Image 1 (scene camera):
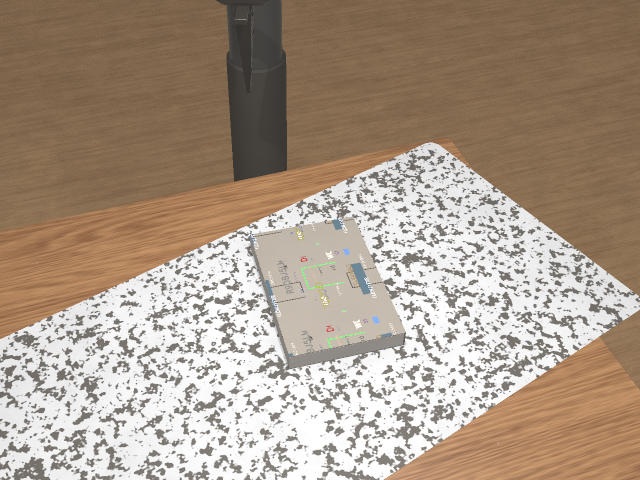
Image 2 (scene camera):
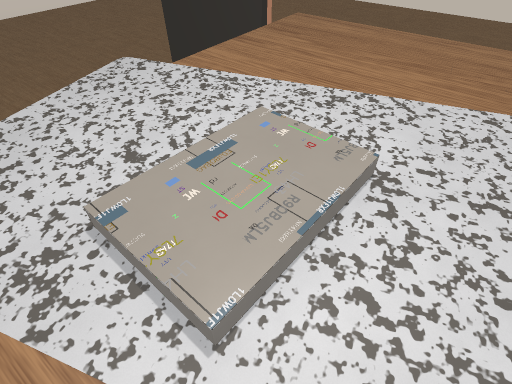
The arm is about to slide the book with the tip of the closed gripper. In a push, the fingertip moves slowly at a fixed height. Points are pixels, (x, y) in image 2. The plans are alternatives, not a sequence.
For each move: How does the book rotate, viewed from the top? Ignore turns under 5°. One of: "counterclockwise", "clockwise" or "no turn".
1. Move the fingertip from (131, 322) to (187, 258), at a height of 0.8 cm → no turn
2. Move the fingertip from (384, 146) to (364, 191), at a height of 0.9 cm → clockwise
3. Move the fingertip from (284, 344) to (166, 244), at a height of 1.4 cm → clockwise
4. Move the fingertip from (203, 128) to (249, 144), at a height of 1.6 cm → clockwise
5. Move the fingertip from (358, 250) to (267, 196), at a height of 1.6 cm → no turn
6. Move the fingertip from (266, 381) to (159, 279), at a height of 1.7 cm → clockwise
